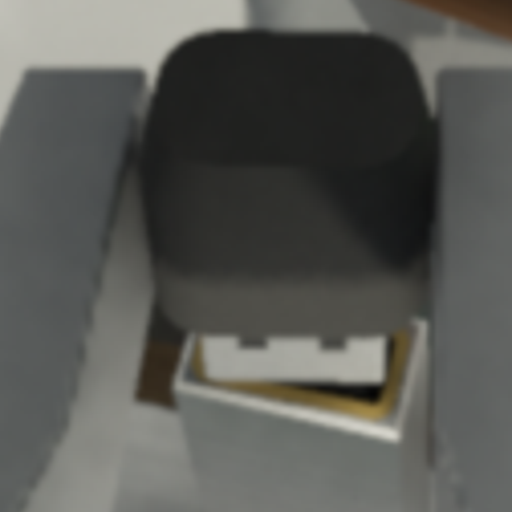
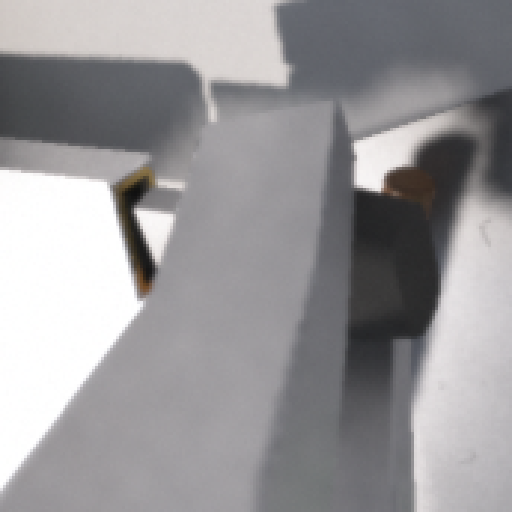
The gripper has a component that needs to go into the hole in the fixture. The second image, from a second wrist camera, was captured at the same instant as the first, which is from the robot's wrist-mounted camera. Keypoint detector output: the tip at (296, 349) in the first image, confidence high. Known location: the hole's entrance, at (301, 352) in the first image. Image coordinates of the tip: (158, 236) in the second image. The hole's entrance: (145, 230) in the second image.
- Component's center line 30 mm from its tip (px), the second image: (397, 269)
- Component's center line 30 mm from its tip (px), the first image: (288, 118)

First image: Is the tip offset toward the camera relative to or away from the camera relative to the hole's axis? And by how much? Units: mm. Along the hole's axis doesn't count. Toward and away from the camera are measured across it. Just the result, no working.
Toward, 1 mm

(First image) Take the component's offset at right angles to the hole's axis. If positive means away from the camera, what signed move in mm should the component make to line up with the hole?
+1 mm
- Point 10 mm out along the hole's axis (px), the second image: (215, 240)

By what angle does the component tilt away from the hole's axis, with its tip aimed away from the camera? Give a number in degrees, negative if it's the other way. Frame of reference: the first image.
-1

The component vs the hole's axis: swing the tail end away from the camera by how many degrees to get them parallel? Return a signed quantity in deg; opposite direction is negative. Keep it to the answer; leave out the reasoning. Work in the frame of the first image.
-1
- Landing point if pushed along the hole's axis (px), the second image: (141, 233)
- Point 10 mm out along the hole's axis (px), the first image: (292, 289)
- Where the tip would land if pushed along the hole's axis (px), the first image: (298, 364)
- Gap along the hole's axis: 3 mm

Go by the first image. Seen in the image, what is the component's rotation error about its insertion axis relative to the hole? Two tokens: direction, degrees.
anticlockwise 13

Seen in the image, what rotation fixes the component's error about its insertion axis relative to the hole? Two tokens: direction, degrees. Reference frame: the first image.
clockwise 13

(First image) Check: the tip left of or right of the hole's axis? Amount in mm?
0 mm

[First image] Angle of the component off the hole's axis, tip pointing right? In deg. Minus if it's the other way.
-2

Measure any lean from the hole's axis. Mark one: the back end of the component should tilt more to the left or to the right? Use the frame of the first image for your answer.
left

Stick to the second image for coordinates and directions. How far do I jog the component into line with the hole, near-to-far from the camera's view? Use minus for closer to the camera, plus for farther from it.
+1 mm

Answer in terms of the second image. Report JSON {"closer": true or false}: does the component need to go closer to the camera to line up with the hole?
{"closer": false}

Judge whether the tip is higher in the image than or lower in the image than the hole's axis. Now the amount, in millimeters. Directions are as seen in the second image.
0 mm

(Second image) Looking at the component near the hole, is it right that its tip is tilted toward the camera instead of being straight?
Yes
